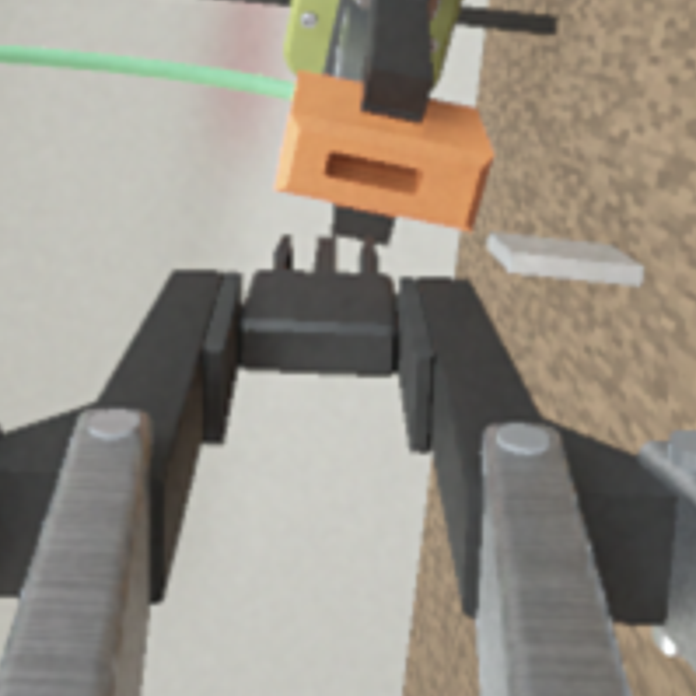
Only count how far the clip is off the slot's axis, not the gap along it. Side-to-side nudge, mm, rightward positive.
8.0 mm
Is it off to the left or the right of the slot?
left
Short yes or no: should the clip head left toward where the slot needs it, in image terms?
No
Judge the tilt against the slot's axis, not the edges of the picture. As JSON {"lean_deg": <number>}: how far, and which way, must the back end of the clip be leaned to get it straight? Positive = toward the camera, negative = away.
{"lean_deg": -8}
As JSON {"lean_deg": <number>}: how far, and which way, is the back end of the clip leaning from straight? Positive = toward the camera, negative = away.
{"lean_deg": 8}
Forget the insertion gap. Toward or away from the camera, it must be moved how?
Toward the camera
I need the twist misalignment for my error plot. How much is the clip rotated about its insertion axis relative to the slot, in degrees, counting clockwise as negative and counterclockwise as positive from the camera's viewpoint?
11°
